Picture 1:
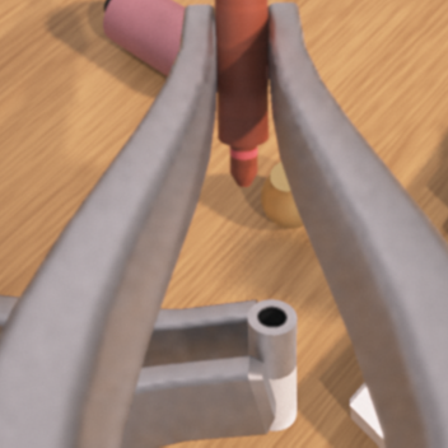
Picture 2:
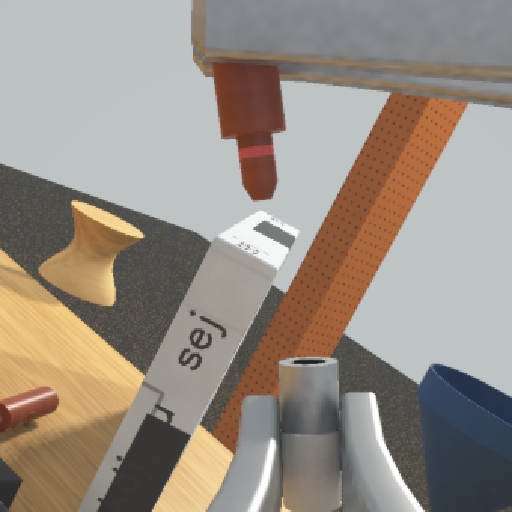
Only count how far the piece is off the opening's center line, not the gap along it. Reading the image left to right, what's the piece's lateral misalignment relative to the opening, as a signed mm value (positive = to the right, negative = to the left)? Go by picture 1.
-5.1 mm
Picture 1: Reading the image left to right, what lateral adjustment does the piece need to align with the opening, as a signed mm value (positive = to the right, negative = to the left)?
+5.1 mm
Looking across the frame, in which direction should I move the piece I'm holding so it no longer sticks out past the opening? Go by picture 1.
To the right.
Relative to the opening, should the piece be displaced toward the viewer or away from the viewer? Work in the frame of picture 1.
Toward the viewer
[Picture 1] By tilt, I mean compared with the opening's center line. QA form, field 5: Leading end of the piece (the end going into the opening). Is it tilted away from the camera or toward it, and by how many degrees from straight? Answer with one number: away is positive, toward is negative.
-5°
